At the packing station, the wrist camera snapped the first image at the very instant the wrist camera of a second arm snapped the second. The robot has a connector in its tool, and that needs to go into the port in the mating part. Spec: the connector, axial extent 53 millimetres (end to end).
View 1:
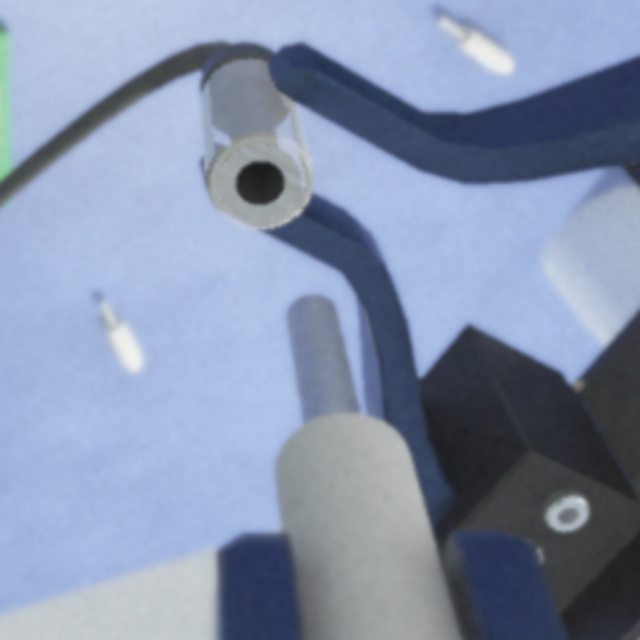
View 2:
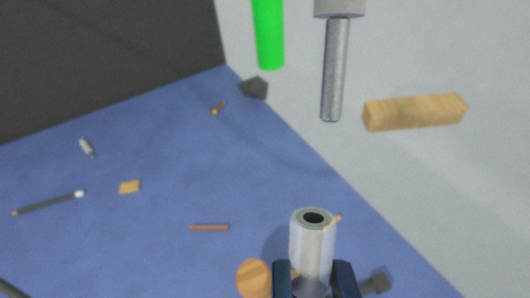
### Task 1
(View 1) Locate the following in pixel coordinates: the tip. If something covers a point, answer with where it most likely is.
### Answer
[311, 312]

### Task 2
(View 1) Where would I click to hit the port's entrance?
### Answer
[260, 182]

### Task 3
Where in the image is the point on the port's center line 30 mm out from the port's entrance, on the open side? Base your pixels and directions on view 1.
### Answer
[289, 374]

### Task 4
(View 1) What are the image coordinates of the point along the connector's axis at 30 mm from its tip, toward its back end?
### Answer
[371, 619]

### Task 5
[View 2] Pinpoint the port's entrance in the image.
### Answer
[313, 217]

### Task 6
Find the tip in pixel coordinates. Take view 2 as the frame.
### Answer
[329, 121]

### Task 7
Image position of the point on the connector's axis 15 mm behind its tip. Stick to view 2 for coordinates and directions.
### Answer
[336, 35]

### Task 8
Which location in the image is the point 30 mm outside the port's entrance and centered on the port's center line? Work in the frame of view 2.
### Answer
[323, 79]

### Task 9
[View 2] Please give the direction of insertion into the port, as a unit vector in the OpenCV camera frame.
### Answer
[0.00, 0.94, 0.33]

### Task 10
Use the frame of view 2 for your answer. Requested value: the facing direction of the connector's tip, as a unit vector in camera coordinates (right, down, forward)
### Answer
[0.00, 0.94, 0.33]

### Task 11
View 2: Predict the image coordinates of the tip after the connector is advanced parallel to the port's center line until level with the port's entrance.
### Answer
[321, 222]

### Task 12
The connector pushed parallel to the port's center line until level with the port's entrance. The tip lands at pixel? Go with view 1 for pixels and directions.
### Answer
[285, 180]

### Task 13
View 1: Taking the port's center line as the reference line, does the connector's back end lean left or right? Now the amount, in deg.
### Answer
0.0 degrees

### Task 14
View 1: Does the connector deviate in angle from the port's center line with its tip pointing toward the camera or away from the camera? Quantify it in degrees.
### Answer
0.0 degrees

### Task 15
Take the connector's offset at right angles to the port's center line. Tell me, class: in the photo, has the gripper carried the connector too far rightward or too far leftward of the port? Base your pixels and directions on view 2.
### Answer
It has carried it too far rightward.

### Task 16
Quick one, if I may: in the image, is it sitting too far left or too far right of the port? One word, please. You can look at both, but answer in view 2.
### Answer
right

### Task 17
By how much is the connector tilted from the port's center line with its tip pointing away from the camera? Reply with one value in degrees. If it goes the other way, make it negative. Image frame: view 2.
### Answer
0.0

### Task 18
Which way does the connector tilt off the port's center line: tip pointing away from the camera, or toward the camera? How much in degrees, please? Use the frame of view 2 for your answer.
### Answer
0.0 degrees
